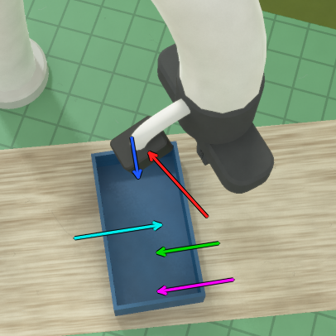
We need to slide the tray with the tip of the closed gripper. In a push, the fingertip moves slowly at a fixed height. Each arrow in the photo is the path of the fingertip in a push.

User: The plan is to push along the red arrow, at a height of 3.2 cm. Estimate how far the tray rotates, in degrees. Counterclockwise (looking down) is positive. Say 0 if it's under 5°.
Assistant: 17
